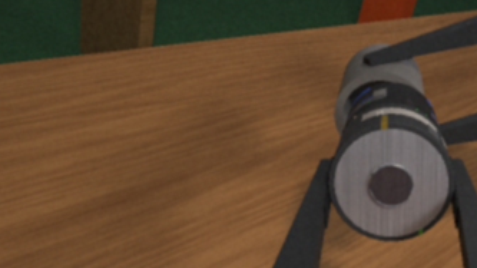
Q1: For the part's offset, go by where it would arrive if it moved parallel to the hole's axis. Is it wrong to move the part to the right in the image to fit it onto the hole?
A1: Yes
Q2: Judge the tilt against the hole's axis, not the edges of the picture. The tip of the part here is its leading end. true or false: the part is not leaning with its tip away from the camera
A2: false
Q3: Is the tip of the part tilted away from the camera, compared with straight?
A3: Yes
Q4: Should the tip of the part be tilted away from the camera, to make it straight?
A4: No
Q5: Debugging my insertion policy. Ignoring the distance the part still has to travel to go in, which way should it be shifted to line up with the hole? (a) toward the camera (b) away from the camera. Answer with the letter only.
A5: b
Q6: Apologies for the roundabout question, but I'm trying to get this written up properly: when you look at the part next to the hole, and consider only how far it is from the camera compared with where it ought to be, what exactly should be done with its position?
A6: Move it farther from the camera
